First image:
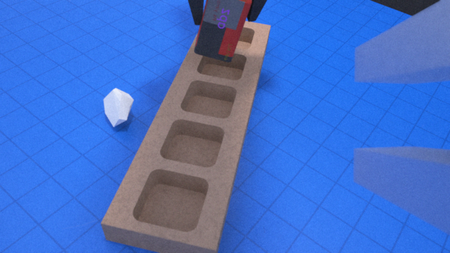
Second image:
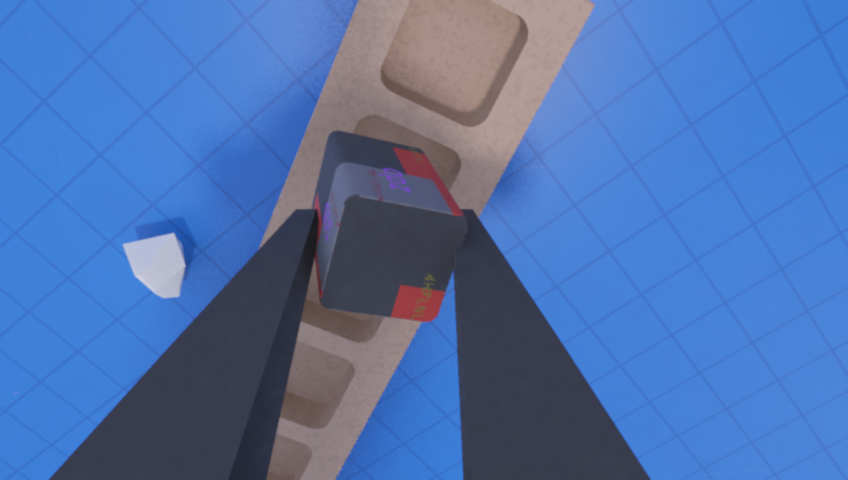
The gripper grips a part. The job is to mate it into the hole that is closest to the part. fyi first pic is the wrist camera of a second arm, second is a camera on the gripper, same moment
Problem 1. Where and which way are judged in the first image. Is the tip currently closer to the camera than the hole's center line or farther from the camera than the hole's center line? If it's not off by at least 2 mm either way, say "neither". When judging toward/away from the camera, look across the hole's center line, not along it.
neither
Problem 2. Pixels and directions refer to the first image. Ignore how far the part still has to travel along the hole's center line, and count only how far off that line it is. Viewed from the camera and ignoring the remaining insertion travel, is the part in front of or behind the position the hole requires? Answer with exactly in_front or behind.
behind
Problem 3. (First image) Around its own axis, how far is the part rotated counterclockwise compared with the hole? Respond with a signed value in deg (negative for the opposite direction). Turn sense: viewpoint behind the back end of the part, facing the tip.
9
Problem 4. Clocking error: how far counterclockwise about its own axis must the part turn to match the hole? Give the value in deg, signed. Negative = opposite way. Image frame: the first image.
-9
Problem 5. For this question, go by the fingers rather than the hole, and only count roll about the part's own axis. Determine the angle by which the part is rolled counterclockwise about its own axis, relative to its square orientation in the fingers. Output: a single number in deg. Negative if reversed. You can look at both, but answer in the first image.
-17
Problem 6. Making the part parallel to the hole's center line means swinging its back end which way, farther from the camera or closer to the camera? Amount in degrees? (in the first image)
1° closer
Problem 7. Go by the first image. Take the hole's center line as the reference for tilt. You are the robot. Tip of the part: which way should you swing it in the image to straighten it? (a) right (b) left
a
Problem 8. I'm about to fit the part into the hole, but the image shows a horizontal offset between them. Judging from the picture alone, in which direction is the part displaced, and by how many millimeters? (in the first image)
Left, 7.4 mm.
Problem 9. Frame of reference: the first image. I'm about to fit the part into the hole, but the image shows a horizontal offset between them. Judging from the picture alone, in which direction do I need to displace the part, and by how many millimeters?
Right, 7.4 mm.
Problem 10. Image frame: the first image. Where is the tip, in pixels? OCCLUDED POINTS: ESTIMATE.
x=213, y=48
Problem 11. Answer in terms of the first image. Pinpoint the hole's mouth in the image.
x=222, y=63
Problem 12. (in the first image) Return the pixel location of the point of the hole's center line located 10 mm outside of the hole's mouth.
x=223, y=53
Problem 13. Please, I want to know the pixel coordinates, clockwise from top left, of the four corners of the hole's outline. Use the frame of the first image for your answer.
x=206, y=48, x=247, y=55, x=240, y=81, x=195, y=72
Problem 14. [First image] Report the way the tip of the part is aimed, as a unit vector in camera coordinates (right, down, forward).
[-0.27, 0.68, 0.68]
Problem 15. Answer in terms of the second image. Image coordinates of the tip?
x=367, y=185
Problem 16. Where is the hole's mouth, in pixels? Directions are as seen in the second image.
x=392, y=181
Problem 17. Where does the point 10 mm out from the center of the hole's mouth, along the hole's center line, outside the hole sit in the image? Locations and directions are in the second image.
x=391, y=193
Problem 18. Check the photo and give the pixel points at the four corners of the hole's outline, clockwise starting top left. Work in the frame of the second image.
x=363, y=108, x=467, y=156, x=419, y=248, x=320, y=206
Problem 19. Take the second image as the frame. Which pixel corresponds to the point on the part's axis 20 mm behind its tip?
x=376, y=213
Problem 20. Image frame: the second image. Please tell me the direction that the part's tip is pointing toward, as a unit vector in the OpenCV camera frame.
[-0.21, -0.44, 0.88]
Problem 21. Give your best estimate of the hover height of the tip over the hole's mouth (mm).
12.9
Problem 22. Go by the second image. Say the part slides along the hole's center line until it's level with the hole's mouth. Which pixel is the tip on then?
x=370, y=171
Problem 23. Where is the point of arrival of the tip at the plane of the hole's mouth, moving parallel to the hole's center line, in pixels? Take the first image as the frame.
x=213, y=62
